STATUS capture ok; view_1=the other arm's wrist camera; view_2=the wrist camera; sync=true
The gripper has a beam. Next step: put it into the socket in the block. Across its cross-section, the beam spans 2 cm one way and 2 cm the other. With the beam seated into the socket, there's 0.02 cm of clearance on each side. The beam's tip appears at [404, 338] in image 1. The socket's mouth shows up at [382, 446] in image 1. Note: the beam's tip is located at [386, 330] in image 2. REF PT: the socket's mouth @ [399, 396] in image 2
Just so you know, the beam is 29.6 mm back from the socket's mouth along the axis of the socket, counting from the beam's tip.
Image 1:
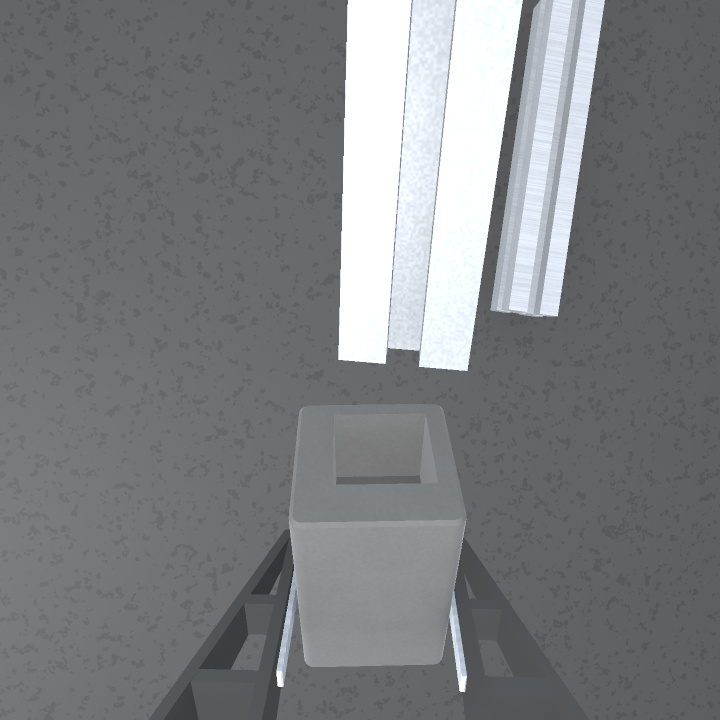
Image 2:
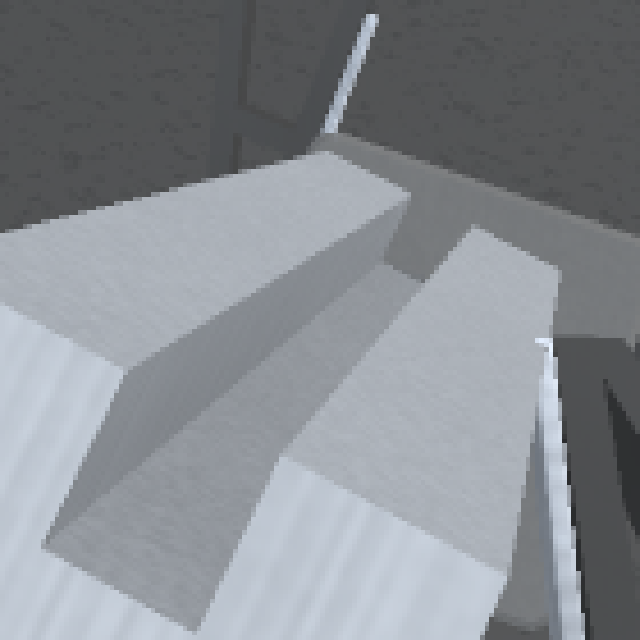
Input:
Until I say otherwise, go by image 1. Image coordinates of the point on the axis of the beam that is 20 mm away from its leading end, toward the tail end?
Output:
[414, 220]
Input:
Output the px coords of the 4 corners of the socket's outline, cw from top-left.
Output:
[334, 414], [425, 413], [438, 483], [332, 484]
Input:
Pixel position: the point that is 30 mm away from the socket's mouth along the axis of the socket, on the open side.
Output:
[386, 323]
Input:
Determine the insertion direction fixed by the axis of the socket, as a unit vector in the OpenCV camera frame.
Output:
[0.00, 0.81, 0.58]
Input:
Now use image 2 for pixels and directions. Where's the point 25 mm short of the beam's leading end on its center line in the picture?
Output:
[356, 366]
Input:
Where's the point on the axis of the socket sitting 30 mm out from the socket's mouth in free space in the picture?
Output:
[403, 396]
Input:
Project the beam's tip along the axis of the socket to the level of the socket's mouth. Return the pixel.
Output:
[384, 339]
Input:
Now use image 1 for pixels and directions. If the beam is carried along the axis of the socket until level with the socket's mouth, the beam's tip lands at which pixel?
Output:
[397, 460]
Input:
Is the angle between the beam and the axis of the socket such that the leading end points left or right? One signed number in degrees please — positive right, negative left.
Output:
-2
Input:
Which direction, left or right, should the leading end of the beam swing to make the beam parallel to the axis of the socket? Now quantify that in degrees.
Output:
2 degrees right
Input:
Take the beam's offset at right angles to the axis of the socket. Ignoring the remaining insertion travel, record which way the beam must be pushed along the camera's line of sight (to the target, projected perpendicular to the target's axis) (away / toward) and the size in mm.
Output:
Away, 3.8 mm
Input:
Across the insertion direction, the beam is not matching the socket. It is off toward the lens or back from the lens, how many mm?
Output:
Toward the lens, 3.8 mm.
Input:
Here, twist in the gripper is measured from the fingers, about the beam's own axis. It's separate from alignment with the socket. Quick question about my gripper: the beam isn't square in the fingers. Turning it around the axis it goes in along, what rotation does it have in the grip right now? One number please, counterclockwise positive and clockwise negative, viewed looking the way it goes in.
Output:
-25°
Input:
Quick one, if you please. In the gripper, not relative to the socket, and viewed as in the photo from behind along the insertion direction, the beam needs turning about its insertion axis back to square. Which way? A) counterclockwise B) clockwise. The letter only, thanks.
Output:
A
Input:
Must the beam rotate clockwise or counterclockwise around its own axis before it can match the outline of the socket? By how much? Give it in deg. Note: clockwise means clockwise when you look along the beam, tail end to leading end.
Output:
8 degrees counterclockwise
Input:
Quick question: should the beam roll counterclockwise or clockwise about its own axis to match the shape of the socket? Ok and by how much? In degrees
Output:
8 degrees counterclockwise
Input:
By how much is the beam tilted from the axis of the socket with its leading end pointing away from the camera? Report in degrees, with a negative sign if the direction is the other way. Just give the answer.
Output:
-8
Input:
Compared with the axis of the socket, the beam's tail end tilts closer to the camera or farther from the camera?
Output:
Farther
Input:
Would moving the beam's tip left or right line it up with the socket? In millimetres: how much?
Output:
3.2 mm left
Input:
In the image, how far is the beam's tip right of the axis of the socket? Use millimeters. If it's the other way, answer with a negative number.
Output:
3.2
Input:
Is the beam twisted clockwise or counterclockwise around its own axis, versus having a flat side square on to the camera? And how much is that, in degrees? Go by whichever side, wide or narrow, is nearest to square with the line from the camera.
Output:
0 degrees
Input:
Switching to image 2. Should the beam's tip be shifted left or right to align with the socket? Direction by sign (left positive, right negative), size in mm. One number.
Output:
-1.3
